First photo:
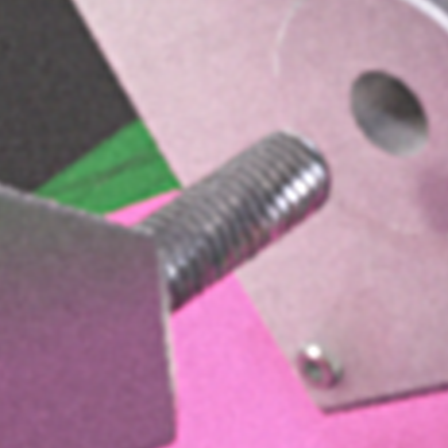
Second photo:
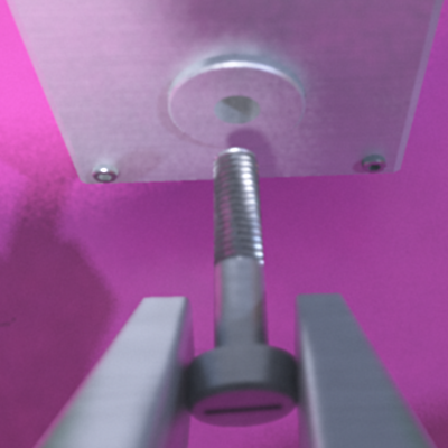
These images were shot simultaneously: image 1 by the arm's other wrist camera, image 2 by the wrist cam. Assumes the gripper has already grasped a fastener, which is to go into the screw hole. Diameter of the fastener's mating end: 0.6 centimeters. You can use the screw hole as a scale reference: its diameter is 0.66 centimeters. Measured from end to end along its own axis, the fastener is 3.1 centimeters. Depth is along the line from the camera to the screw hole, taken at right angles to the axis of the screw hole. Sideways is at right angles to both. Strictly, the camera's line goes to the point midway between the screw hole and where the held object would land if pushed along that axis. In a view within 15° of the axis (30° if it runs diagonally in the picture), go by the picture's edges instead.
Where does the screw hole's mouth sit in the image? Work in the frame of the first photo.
[388, 113]

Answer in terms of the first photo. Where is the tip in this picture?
[298, 169]

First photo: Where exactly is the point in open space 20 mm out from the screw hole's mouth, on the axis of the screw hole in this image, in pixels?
[200, 268]

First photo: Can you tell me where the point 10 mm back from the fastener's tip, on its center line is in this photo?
[197, 238]

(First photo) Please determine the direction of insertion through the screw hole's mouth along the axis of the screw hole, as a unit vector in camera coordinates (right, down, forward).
[0.52, -0.50, 0.70]

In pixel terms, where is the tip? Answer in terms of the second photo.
[235, 160]

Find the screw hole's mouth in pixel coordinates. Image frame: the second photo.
[237, 110]

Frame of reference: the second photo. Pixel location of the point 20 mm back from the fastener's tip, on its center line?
[240, 305]

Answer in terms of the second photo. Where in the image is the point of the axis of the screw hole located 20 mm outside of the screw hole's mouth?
[237, 239]

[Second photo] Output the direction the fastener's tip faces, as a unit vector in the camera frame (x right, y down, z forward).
[-0.07, -0.70, 0.71]

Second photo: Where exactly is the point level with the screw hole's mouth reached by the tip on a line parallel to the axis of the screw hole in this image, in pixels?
[235, 106]

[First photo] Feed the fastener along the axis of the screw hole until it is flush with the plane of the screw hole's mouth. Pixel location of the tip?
[380, 103]

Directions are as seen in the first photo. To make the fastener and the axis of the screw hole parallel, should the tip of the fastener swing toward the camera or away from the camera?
toward

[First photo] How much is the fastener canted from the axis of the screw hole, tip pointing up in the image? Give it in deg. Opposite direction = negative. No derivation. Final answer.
-3

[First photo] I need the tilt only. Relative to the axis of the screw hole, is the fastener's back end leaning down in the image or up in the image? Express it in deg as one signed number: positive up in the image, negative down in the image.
3
